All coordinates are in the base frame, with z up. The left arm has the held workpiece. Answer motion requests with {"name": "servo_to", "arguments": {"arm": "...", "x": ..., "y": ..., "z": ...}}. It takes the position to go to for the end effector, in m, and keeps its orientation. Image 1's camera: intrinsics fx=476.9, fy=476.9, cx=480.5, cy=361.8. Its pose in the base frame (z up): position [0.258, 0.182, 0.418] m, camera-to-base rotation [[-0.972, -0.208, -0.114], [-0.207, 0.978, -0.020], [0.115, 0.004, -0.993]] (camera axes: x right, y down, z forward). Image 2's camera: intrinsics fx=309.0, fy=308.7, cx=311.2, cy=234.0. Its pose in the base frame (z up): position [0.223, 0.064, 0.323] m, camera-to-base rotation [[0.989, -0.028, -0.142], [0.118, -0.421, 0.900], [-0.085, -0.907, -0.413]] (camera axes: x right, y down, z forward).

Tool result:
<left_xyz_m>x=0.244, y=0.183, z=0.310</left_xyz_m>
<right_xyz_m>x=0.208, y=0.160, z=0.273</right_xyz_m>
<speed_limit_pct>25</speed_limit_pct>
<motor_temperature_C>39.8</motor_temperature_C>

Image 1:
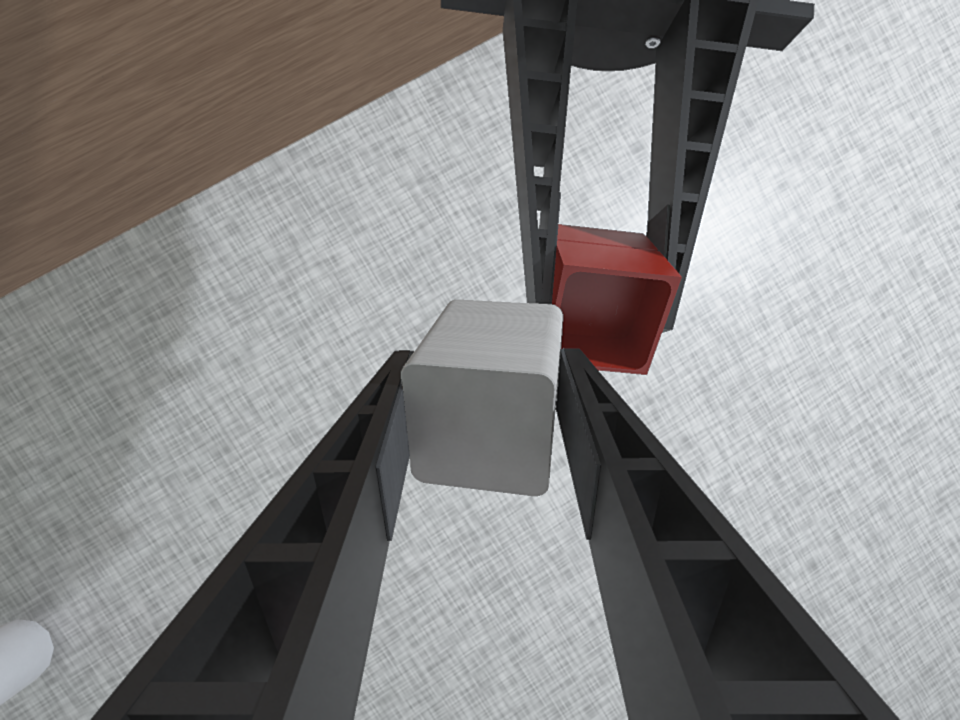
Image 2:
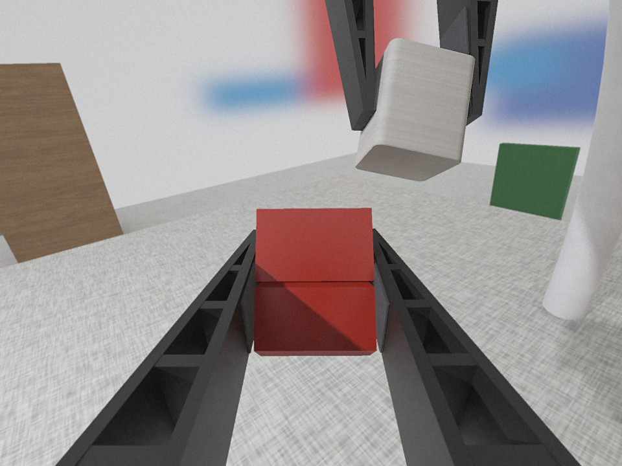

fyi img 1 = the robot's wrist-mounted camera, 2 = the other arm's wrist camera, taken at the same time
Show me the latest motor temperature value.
39.8 C

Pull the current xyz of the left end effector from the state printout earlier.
x=0.244, y=0.183, z=0.310

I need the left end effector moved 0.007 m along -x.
{"name": "servo_to", "arguments": {"arm": "left", "x": 0.237, "y": 0.183, "z": 0.310}}
